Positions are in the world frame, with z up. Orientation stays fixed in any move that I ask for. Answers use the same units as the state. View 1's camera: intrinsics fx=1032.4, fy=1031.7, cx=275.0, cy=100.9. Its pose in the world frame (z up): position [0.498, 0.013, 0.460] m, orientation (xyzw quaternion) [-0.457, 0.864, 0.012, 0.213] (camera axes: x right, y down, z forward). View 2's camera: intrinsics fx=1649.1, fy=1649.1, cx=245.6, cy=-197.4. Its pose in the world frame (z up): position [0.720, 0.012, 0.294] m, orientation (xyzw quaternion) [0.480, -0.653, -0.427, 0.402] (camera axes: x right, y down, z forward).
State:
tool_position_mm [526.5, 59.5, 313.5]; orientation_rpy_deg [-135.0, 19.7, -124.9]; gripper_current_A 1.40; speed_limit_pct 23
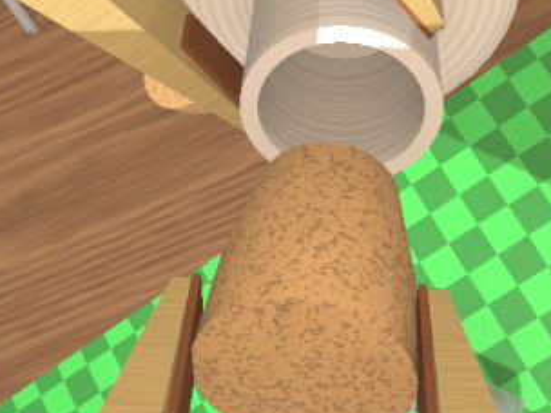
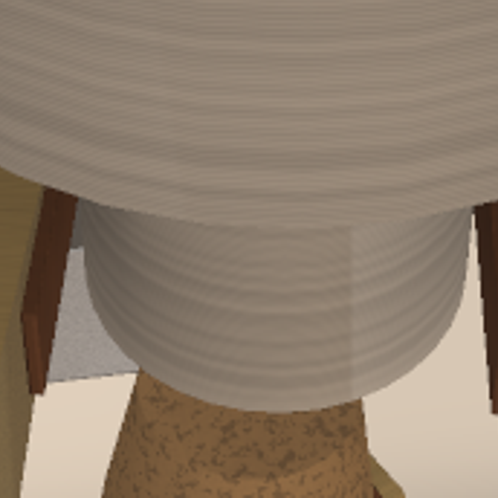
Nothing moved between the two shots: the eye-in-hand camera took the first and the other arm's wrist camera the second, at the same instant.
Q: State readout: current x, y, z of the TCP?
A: [526.5, 59.5, 313.5]
